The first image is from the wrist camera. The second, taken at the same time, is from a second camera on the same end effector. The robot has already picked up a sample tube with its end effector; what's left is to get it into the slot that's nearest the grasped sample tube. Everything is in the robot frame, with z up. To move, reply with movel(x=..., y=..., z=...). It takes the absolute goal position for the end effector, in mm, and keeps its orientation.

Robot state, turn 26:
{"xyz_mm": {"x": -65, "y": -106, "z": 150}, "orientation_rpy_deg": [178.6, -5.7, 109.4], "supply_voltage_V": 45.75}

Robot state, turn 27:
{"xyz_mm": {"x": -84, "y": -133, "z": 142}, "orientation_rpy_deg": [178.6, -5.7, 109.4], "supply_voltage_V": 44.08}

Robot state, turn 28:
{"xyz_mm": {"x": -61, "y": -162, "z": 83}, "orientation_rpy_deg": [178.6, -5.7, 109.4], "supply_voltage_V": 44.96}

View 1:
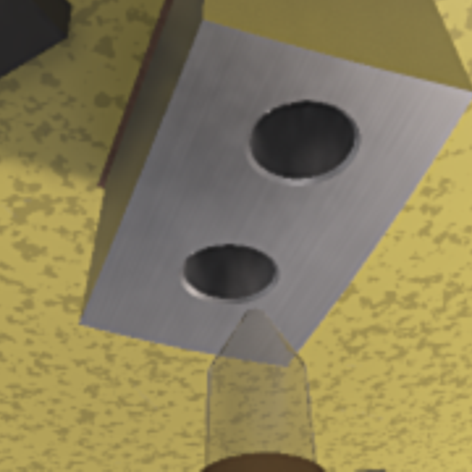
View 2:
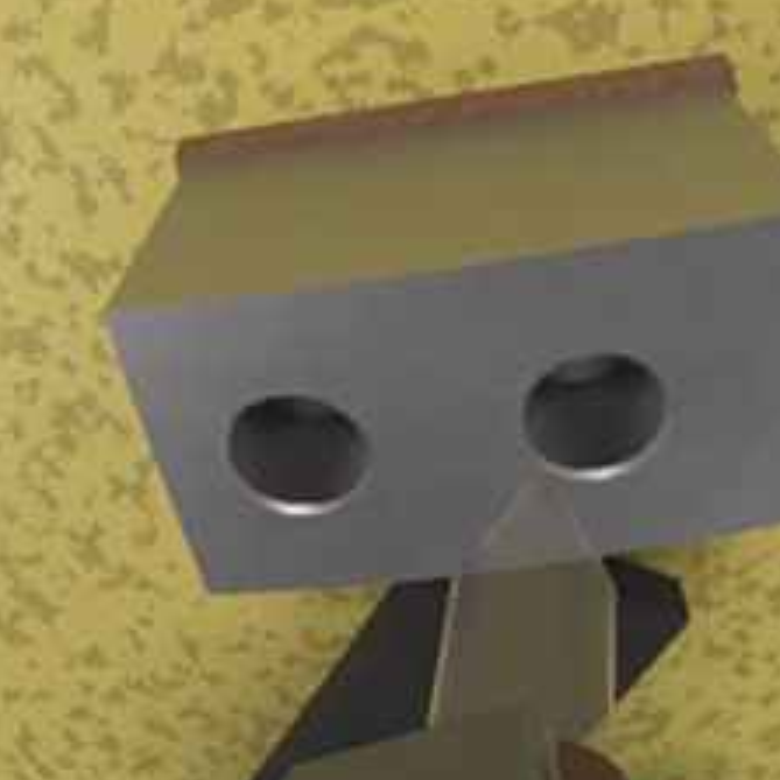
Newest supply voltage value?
44.96 V

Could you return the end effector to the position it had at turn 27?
movel(x=-84, y=-133, z=142)

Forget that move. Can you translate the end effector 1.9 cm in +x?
movel(x=-42, y=-162, z=83)
